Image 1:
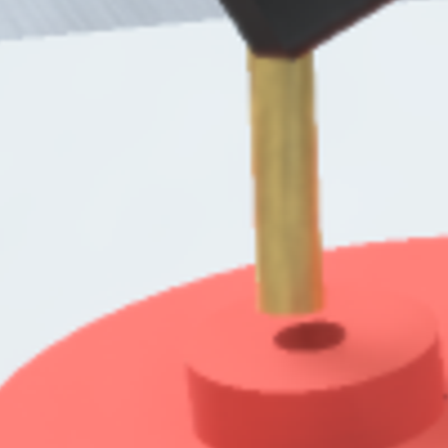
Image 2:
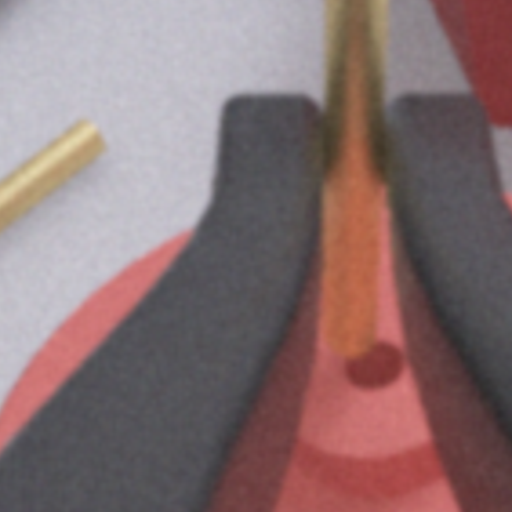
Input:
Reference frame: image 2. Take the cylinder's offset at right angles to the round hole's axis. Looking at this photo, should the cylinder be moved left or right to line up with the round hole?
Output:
It should be moved right.
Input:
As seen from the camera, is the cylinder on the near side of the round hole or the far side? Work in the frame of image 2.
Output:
far
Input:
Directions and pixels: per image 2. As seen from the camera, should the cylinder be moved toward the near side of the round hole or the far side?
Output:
near
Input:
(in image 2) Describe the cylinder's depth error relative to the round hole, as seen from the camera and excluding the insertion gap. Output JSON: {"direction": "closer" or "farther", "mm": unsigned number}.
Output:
{"direction": "farther", "mm": 1.2}
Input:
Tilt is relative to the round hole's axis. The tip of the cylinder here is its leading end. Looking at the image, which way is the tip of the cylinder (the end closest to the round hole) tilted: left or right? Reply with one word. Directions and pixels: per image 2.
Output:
left
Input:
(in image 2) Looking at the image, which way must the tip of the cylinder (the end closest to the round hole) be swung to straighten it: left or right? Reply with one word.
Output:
right
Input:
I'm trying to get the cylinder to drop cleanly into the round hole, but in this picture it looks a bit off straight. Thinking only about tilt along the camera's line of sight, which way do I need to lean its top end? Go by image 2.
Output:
Away from the camera
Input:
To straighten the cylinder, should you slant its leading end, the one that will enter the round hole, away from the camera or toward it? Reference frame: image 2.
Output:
toward
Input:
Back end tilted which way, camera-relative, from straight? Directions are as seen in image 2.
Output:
Toward the camera.
